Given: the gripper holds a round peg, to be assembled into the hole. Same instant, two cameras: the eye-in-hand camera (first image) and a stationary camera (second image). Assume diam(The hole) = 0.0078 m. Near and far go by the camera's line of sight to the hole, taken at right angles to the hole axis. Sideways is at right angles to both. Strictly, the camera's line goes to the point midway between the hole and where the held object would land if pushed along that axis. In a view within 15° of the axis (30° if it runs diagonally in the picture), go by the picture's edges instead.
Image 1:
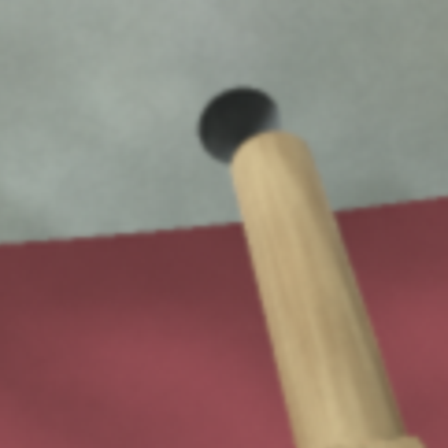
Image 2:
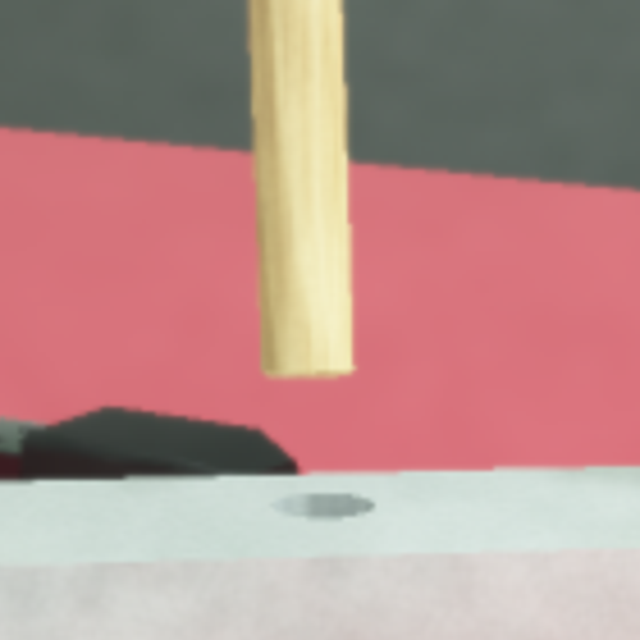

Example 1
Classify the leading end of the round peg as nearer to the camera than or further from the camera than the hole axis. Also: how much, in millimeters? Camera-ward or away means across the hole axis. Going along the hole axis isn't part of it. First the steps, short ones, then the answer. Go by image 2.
Image 2: tip at (307, 375), hole at (323, 505)
Image 1: tip at (271, 162), hole at (240, 126)
Let g be the gap along the axis, d the offset away from image 2's camera, and s the offset to the right in image 2
s ≈ -1.1 mm
In image 2 it looks 9.7 mm out along the axis: 0.97 g + 0.25 d = 9.7
In image 1 it looks 3.8 mm out along the axis: 0.41 g + 0.85 d - 0.34 s = 3.8
Solving: g = 10.2 mm, d = -0.9 mm
Answer: 0.9 mm nearer
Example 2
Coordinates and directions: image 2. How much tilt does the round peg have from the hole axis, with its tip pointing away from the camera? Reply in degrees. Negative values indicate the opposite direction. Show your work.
If it were straight, the round peg would be seen about 77° from end-on
It's seen about 88° from end-on
Its rear end leans 88 - 77 = 11° further from the camera, so its tip points nearer to the camera
Answer: -11
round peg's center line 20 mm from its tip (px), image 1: (318, 324)
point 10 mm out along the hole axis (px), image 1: (256, 171)
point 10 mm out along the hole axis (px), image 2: (322, 376)
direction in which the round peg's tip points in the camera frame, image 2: [0.02, 0.99, 0.15]
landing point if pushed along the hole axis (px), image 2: (308, 508)
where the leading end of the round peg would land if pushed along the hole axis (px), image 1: (253, 117)
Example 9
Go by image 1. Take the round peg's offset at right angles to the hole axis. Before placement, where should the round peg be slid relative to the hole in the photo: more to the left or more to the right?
It should be slid more to the left.
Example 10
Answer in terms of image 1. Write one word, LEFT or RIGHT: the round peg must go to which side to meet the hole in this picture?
LEFT
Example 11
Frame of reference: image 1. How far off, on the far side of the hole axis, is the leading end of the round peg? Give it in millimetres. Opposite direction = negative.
-0.4
